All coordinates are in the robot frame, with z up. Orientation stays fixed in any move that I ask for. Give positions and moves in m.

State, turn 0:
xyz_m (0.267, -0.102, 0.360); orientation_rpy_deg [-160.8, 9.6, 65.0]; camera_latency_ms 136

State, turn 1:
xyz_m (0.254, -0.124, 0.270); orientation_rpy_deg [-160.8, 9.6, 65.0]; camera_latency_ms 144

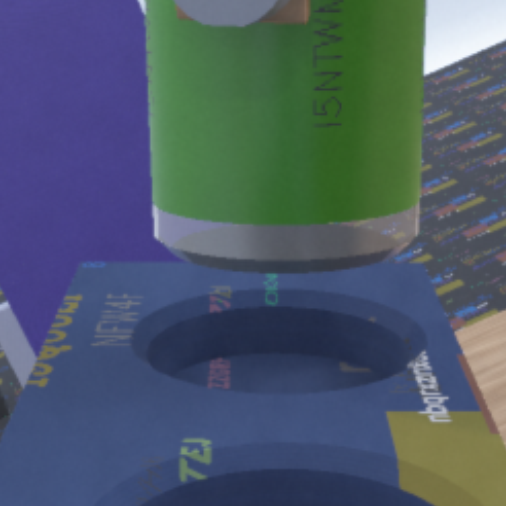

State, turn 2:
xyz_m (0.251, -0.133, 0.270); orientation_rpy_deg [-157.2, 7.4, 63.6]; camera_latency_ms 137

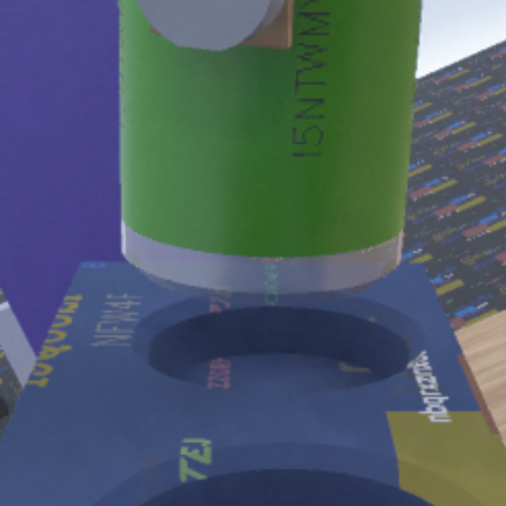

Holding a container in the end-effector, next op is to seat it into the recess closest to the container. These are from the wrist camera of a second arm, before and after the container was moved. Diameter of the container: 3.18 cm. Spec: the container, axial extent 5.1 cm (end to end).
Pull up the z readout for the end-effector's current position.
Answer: 0.270 m
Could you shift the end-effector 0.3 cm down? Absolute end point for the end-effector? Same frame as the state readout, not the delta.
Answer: (0.251, -0.133, 0.267)
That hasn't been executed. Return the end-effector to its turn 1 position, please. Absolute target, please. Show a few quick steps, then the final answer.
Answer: Now at (0.251, -0.133, 0.270)
Move by (0.003, 0.009, 0.000)
x: 0.251 + 0.003 = 0.254
y: -0.133 + 0.009 = -0.124
z: 0.270 + 0.000 = 0.270
=> (0.254, -0.124, 0.270)
